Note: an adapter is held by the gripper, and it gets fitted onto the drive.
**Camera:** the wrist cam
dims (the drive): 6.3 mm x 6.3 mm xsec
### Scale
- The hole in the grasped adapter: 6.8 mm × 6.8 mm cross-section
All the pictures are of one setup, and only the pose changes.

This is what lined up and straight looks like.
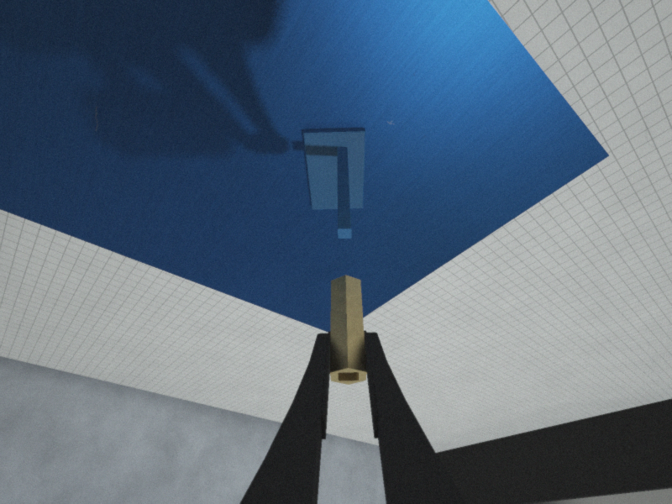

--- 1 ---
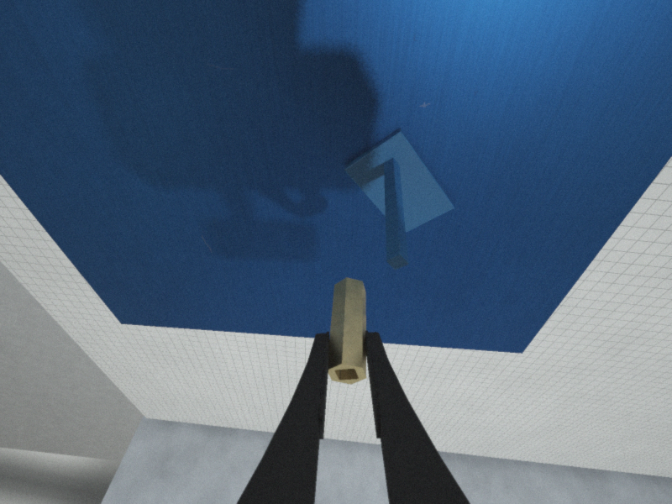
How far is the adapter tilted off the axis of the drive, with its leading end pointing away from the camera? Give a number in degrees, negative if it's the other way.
3
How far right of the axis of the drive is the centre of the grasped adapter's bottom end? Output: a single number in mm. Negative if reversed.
-18.5
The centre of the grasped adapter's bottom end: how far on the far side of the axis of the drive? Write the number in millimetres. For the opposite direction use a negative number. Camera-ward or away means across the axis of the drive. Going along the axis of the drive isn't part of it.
13.4
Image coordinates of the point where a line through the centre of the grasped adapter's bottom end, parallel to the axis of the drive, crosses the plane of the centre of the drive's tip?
[350, 283]

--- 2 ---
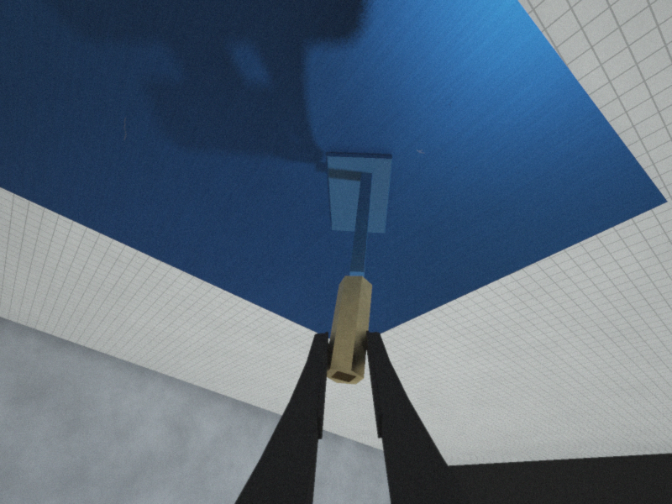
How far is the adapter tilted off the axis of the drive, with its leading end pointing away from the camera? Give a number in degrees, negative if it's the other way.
0
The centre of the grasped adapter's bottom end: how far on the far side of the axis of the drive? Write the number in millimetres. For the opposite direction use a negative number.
-8.2
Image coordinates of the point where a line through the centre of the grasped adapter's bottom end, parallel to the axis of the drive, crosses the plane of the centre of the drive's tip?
[357, 264]

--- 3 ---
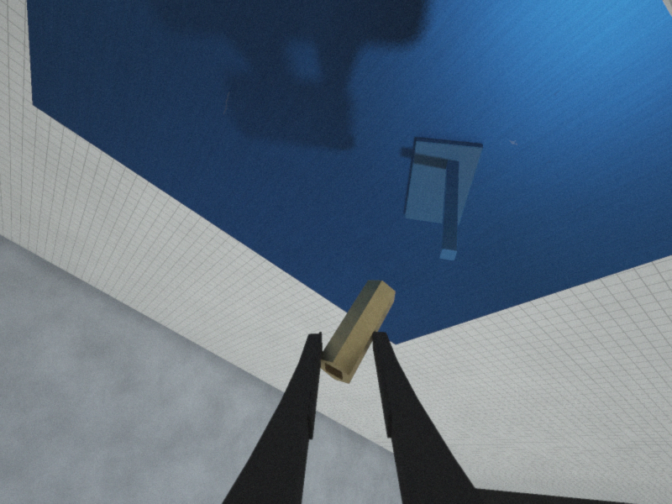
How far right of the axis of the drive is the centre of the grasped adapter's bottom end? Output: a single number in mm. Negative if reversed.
-25.3
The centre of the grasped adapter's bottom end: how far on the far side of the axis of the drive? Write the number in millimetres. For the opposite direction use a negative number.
-3.6
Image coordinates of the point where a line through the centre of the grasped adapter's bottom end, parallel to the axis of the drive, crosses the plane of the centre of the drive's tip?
[391, 242]
